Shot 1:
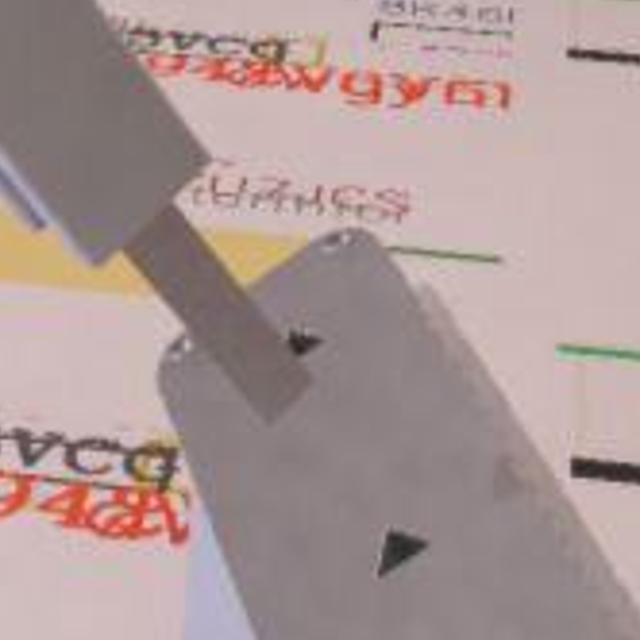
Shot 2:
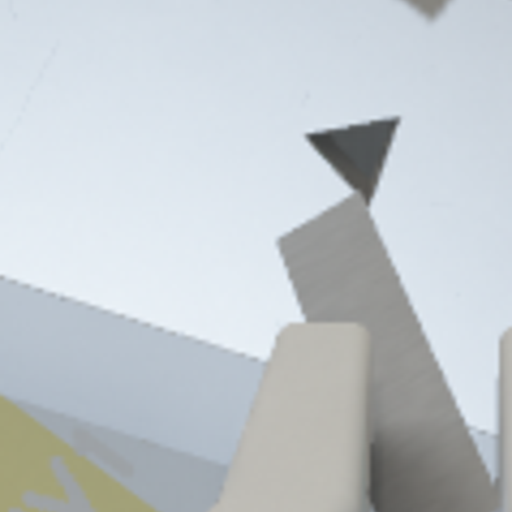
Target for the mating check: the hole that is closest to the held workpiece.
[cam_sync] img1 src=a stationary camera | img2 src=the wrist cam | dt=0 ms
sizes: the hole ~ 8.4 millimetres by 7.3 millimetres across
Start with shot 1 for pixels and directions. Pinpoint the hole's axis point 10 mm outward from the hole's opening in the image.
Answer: x=357, y=498

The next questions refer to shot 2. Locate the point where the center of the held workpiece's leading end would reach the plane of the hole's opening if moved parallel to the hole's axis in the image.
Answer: x=342, y=143

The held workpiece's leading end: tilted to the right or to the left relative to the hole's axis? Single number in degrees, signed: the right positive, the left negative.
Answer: -10

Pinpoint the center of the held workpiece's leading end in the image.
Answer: x=331, y=237

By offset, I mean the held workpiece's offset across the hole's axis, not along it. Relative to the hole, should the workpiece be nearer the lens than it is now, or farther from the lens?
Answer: Farther

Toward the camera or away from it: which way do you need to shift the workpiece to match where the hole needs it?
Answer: Away

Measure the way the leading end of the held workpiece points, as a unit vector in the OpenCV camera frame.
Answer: [-0.18, -0.44, 0.88]

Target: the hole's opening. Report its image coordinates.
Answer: x=357, y=153

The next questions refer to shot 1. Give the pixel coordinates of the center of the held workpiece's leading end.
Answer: x=281, y=395

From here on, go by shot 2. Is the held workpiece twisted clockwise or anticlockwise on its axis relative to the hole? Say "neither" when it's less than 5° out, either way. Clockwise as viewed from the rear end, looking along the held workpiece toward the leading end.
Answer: anticlockwise

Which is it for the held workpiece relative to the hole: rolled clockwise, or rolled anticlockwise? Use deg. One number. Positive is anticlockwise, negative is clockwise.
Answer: 18

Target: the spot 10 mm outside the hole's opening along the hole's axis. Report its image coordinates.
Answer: x=354, y=185

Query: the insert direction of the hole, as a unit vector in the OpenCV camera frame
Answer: [-0.01, -0.41, 0.91]

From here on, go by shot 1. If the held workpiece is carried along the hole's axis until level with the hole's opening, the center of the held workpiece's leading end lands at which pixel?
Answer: x=397, y=541

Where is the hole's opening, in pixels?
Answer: x=398, y=550

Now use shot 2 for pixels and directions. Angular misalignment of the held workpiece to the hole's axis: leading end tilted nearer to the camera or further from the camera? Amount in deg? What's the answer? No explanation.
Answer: nearer, 1°

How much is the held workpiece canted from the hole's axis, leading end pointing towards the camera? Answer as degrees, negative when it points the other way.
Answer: 1
